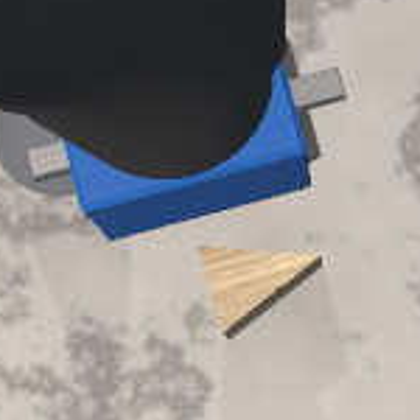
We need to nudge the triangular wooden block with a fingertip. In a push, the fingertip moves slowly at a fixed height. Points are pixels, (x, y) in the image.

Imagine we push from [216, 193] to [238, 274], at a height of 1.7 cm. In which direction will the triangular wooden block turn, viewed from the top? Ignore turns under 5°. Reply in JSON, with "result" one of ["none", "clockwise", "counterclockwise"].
{"result": "counterclockwise"}
